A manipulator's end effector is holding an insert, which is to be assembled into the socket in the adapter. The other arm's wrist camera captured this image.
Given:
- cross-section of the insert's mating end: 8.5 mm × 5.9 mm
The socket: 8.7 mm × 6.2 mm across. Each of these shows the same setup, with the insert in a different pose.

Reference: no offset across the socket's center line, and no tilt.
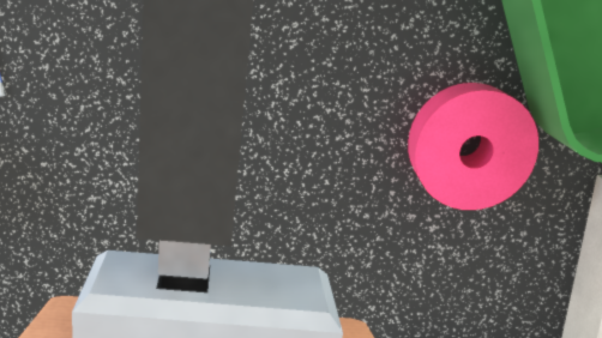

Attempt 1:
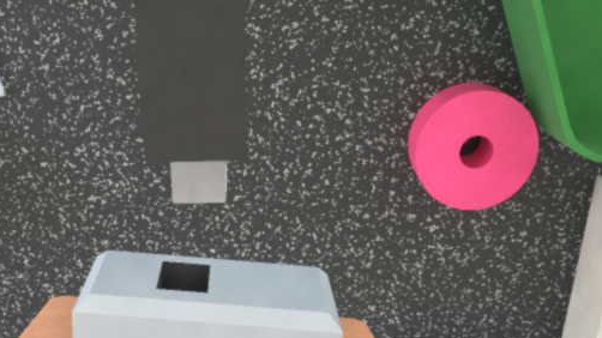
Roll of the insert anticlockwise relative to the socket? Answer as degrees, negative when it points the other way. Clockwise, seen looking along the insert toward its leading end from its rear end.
0
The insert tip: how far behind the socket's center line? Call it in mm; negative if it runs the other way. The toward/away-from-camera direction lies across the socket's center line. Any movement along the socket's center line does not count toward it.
-1.1
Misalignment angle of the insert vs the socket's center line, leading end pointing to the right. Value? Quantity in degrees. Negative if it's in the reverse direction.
6
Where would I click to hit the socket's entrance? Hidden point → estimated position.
(184, 276)

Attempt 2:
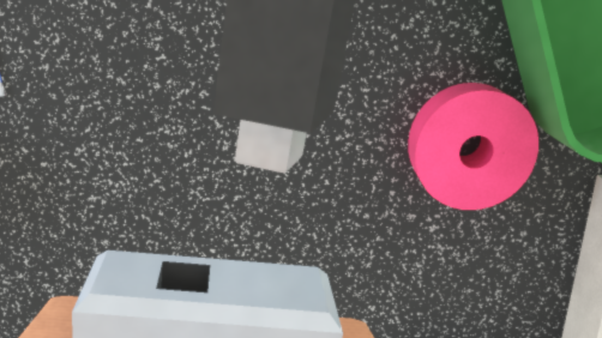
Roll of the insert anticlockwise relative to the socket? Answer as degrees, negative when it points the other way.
-17
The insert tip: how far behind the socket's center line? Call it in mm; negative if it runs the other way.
0.6
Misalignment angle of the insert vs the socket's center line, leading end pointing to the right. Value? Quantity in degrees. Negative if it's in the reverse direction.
-3
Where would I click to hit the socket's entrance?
(184, 276)

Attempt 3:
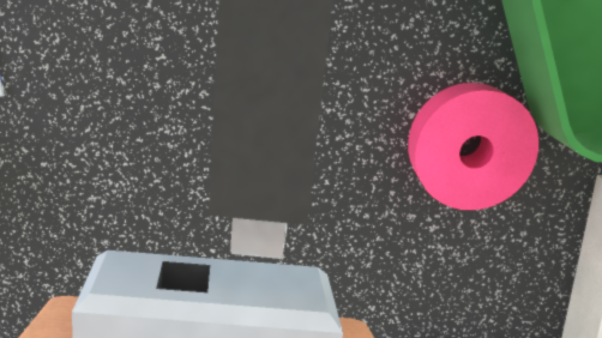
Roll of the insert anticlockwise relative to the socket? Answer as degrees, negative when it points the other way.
-6
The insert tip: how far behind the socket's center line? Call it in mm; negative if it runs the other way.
-1.9
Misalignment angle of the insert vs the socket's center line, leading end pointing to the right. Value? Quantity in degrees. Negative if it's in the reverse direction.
1
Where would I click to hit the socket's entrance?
(184, 276)

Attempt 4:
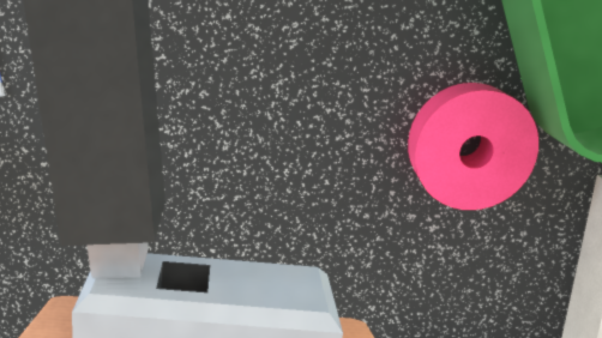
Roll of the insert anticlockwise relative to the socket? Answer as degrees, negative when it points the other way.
0
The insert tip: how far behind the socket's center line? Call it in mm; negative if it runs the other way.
1.1
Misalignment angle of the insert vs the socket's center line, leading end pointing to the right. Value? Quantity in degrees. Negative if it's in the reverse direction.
7
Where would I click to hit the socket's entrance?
(184, 276)

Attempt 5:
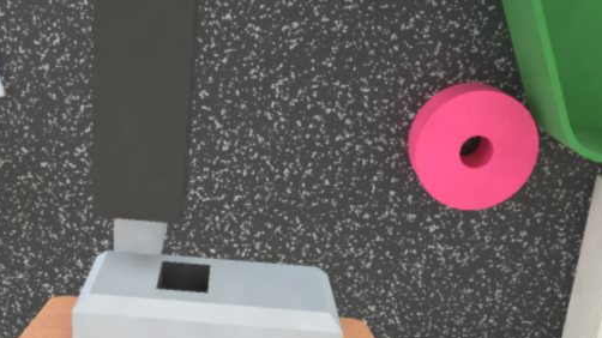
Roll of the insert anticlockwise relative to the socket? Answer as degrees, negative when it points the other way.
0
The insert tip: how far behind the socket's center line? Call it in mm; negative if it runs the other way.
6.8
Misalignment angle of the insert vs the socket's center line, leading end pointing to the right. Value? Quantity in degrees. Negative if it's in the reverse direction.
0
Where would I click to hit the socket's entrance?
(184, 276)

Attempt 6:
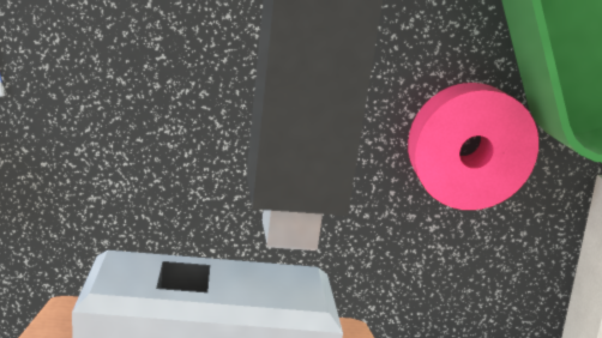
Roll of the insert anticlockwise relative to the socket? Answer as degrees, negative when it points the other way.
2
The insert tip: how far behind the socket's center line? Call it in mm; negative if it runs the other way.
1.1
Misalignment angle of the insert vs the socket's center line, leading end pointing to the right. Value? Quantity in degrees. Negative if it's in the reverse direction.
0
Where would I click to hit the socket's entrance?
(184, 276)

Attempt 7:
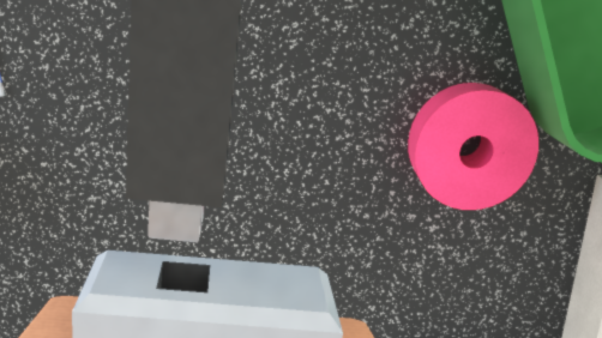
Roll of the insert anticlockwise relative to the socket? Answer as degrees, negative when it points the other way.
-1
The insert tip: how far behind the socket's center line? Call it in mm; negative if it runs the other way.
0.6
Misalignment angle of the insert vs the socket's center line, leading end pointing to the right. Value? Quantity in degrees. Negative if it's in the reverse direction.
0
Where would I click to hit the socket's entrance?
(184, 276)
